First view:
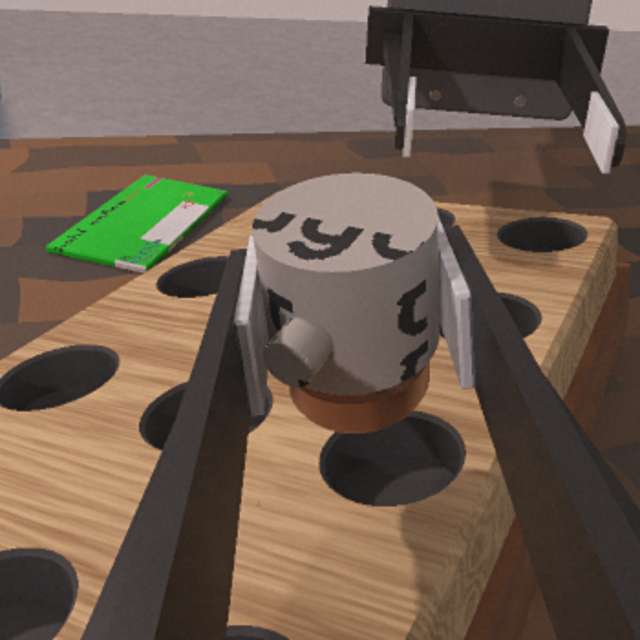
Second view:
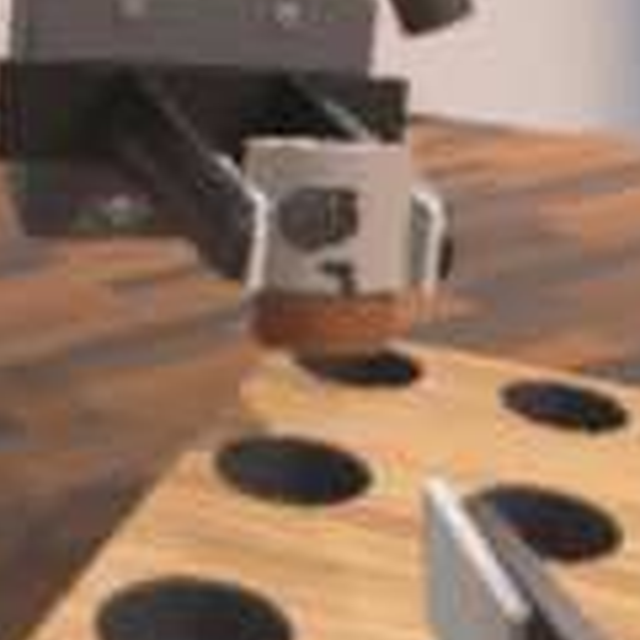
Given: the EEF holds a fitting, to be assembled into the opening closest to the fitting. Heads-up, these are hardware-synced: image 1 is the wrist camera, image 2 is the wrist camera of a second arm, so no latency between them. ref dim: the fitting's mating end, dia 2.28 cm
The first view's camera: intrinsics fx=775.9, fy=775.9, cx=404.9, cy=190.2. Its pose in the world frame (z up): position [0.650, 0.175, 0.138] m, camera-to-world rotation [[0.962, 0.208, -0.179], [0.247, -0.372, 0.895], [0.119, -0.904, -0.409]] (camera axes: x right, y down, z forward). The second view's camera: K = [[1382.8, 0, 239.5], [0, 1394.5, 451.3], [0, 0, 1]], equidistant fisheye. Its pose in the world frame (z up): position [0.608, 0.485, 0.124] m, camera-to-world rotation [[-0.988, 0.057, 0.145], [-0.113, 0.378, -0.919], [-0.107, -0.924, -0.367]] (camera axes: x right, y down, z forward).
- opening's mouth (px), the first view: [392, 453]
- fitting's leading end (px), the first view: [359, 382]
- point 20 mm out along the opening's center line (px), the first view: [383, 356]
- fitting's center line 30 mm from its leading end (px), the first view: [346, 226]
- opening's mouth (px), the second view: [293, 468]
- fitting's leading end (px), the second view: [321, 343]
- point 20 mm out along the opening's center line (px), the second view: [307, 352]
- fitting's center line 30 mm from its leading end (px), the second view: [330, 154]
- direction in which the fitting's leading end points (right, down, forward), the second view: [-0.03, 0.97, 0.26]
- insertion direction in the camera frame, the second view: [-0.09, 0.90, 0.42]
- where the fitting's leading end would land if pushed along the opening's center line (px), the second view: [308, 452]
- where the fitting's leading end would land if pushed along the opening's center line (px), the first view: [370, 479]
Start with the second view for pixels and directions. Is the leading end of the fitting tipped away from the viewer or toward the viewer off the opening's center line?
toward
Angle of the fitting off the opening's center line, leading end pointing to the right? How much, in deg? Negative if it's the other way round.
4
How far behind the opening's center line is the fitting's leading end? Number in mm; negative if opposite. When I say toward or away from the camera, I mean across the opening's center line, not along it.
7.0
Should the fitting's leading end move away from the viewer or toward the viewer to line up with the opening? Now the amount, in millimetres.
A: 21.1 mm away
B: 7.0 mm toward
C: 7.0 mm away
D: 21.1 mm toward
B
